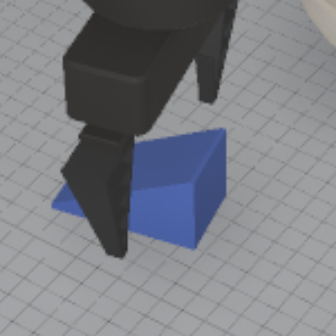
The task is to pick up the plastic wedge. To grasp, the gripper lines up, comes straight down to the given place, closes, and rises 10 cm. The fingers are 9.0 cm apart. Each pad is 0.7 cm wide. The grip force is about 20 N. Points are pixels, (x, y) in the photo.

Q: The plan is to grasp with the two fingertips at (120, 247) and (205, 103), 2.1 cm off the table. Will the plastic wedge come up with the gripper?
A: Yes.
